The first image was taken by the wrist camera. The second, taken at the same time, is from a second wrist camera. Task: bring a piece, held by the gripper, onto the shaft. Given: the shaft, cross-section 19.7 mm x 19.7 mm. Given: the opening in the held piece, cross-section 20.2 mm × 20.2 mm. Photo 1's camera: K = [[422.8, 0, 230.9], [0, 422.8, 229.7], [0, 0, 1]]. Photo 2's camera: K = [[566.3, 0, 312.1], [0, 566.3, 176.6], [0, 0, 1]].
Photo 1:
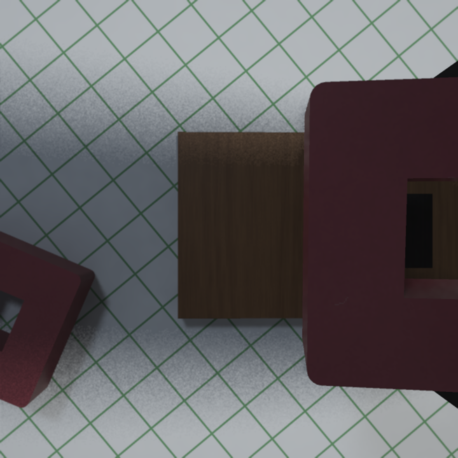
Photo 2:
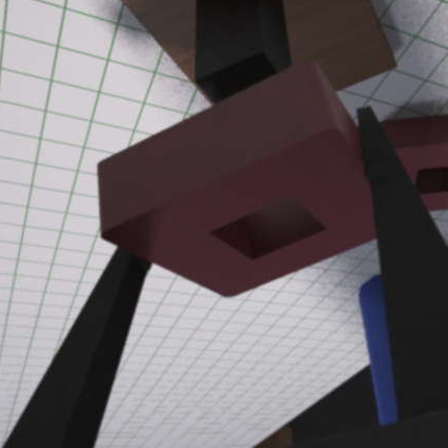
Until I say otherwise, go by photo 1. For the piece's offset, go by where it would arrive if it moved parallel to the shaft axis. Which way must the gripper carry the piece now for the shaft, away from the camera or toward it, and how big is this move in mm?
Away from the camera, 2.3 mm.
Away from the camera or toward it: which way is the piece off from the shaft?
toward
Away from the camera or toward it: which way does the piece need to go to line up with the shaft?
away
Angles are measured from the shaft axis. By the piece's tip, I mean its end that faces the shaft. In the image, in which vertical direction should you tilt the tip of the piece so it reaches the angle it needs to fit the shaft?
Down
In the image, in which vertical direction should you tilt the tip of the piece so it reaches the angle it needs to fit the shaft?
Down
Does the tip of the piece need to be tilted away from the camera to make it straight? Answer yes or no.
no
